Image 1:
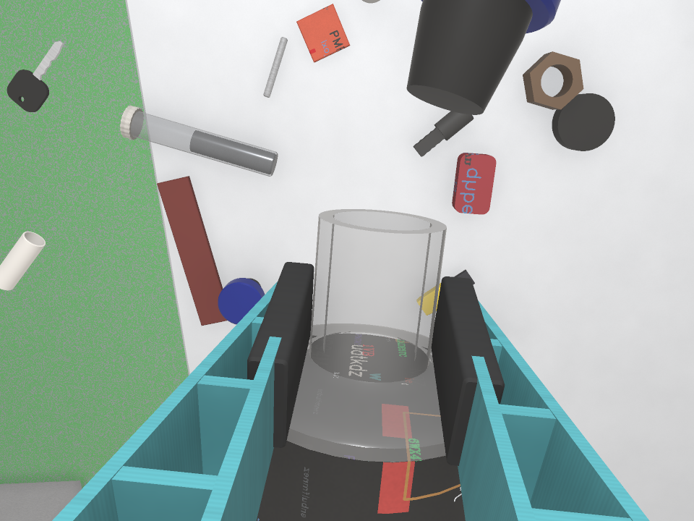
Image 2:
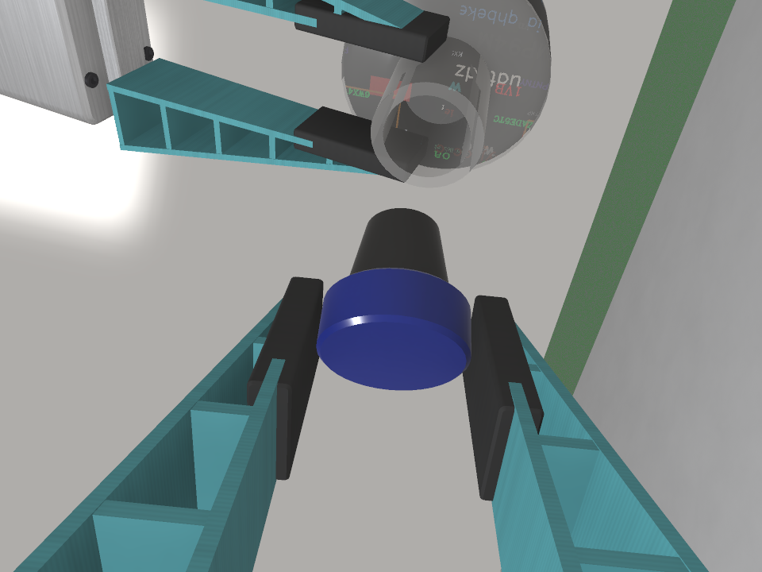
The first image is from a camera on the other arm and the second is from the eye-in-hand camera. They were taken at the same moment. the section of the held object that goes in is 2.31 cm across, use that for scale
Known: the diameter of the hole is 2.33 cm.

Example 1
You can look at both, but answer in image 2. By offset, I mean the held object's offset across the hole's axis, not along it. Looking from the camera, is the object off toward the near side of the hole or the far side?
Far side
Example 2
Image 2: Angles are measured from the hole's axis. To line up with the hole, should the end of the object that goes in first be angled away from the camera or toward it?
away
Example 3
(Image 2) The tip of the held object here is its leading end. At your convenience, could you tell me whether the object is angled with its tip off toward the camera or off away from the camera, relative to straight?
Toward
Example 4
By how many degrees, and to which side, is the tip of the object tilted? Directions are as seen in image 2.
9° to the left
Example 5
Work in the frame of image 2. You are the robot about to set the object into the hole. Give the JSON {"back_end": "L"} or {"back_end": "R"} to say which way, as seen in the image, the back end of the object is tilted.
{"back_end": "R"}
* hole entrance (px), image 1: [382, 220]
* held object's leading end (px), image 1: [444, 100]
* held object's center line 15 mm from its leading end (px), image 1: [468, 33]
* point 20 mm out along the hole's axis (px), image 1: [391, 132]
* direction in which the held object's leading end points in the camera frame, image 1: [-0.32, 0.94, 0.12]
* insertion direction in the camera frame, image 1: [-0.08, 0.97, 0.25]
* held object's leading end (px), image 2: [402, 232]
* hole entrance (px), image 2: [426, 138]
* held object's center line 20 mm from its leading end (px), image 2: [397, 302]
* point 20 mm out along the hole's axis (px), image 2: [415, 177]
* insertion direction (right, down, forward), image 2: [0.19, -0.65, 0.74]
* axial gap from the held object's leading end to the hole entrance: 27.9 mm
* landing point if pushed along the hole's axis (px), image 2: [418, 174]
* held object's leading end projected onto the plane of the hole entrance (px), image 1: [429, 224]
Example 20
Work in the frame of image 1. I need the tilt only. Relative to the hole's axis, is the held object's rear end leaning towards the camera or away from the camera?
away
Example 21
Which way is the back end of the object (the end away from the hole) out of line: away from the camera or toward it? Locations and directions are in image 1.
Away from the camera
